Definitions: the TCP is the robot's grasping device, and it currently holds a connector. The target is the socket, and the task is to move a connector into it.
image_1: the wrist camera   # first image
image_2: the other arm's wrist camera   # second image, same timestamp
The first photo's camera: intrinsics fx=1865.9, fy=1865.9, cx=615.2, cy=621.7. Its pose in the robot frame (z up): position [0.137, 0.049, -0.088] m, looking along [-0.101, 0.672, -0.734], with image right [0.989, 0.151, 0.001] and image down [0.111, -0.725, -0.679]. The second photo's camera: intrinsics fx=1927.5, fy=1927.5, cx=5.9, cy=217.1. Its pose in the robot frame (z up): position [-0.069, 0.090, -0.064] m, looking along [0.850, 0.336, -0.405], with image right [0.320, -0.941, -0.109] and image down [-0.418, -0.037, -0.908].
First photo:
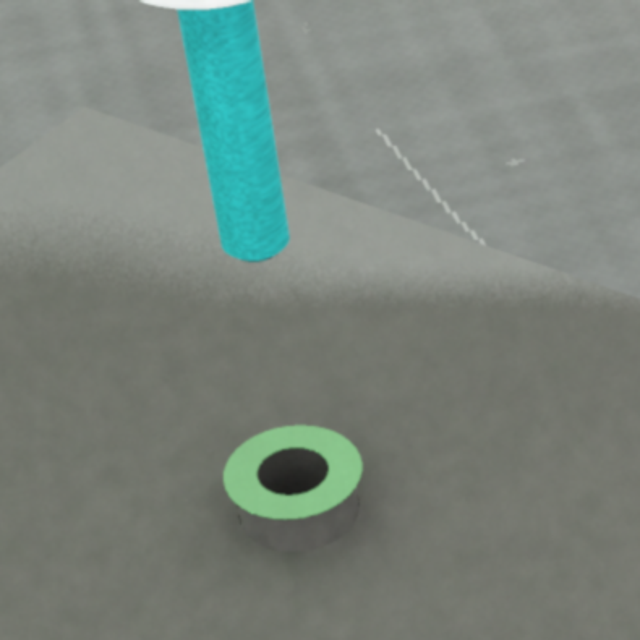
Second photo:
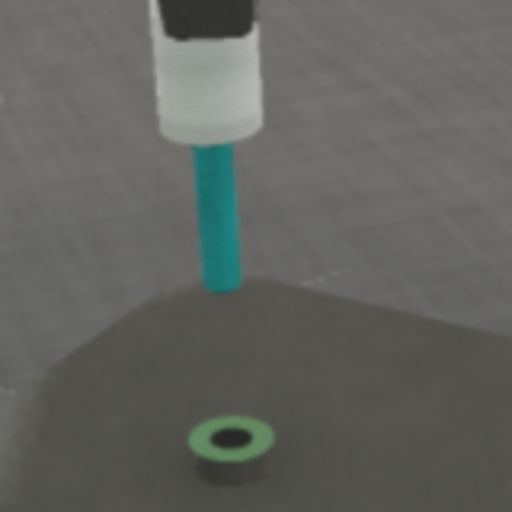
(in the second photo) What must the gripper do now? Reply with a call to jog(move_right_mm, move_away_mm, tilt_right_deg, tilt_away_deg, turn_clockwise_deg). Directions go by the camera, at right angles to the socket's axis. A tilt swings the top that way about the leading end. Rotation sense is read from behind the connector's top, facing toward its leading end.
jog(-0.2, -0.1, 0, 0, 0)

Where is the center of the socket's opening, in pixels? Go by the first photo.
(293, 471)

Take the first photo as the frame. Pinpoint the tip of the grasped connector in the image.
(256, 248)

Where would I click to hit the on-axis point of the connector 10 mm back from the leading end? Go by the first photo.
(230, 96)

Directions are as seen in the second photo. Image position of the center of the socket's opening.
(231, 438)

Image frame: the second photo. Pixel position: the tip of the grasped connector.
(222, 287)

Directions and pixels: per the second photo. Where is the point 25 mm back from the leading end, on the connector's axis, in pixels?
(206, 58)

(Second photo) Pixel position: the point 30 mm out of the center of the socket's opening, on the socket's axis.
(212, 180)

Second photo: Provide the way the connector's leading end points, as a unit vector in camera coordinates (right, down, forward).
[0.11, 0.91, 0.41]

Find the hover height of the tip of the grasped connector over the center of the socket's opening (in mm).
18 mm

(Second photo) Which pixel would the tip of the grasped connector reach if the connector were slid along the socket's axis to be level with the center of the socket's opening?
(233, 437)

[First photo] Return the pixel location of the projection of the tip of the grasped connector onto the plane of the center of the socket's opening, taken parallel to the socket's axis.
(294, 473)

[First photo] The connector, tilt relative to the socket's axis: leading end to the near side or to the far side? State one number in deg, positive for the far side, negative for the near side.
0
